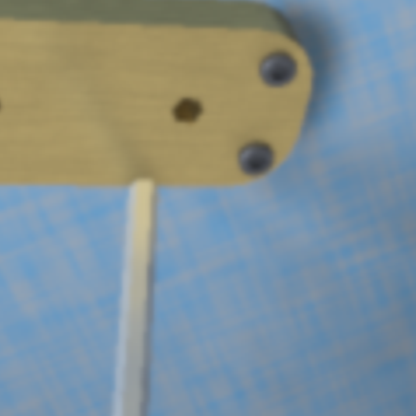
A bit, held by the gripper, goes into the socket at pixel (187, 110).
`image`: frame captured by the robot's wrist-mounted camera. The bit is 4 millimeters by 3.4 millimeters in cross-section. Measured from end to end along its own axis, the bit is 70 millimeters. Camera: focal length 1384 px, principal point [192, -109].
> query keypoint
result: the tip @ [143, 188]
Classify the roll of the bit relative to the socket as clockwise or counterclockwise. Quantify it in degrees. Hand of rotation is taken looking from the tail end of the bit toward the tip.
Unclear from this view: probably between 5 degrees clockwise and 30 degrees counterclockwise. I'd look again from closer, or from another side.

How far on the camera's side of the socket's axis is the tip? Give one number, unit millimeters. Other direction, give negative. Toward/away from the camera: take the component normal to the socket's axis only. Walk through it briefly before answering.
Tip at [143, 188], socket at [187, 110]
Gap along the axis ≈ 0.5 mm
Pushed straight in, it lands at [143, 186]
Its miss has a component of 58.2 px farther from the camera
Scale that way ≈ 5.87 px/mm
Offset = 58.2 / 5.87 = 9.9 mm
=> -9.9

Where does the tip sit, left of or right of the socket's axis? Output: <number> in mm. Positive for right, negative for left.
-8.5

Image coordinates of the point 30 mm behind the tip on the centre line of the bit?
[133, 361]

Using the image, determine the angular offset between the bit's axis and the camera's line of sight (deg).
40 degrees

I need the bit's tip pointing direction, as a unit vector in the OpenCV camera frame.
[0.01, -0.47, 0.88]

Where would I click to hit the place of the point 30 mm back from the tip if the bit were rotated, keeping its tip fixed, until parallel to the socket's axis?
[190, 357]

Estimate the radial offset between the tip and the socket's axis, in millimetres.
13.1 mm
